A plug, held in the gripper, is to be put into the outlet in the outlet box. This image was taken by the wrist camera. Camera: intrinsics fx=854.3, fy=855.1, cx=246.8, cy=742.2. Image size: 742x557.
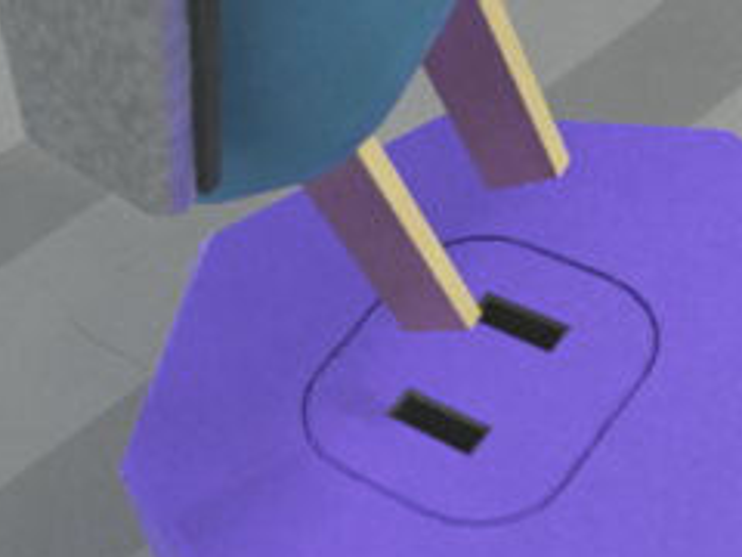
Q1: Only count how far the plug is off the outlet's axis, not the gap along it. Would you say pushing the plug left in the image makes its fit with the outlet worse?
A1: Yes
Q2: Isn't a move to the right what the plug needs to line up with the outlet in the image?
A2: Yes
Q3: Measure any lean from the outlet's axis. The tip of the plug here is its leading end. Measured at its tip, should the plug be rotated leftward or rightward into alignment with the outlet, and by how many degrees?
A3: Leftward, 33.2°
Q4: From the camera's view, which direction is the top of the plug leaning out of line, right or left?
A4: Left
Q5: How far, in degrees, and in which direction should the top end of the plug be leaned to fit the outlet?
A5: 33.2° to the right
